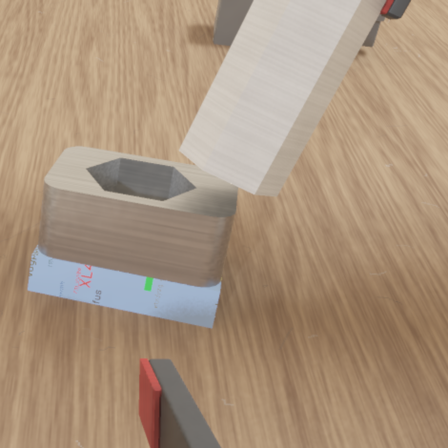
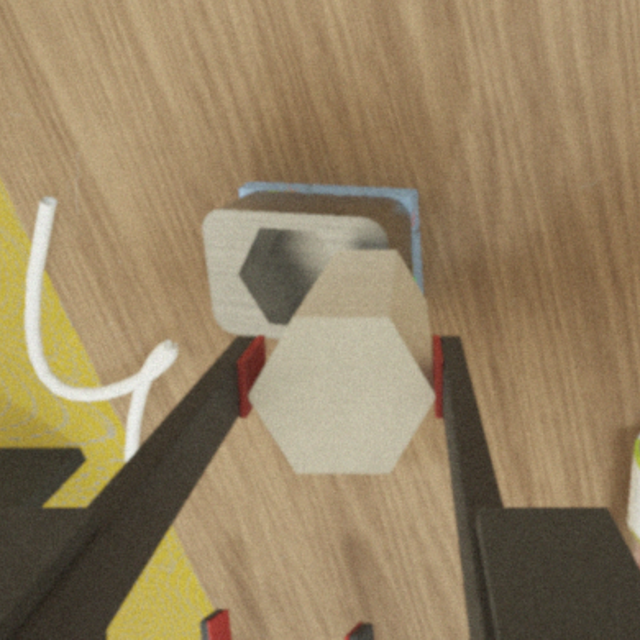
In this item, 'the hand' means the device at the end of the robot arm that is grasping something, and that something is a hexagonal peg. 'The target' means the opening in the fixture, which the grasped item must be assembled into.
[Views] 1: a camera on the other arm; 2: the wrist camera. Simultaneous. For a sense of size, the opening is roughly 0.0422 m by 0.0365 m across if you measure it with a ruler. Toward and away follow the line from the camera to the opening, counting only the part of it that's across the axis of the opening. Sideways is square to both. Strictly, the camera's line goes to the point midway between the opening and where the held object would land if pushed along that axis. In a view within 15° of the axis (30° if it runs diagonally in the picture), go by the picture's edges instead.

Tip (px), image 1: (227, 173)
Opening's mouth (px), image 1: (140, 178)
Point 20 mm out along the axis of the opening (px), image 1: (148, 126)
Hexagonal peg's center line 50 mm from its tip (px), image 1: (297, 41)
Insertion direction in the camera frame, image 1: [-0.09, 0.88, 0.47]
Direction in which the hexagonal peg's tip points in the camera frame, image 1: [-0.39, 0.85, 0.34]
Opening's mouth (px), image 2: (291, 279)
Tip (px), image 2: (367, 300)
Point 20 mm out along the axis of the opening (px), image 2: (265, 301)
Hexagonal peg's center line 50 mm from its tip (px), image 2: (355, 345)
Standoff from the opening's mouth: 8.2 mm
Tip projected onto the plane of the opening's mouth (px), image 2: (375, 291)
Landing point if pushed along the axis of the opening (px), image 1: (223, 194)
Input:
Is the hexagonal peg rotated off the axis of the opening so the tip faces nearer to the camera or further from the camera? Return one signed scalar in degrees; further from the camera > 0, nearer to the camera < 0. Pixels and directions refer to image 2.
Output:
19
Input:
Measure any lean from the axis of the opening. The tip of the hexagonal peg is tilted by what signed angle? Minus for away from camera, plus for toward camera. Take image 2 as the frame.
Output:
-19°
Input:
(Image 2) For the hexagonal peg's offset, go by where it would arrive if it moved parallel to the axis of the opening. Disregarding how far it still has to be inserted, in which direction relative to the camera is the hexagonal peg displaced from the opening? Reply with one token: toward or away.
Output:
toward
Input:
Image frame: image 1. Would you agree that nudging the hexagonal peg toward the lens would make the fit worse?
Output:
Yes
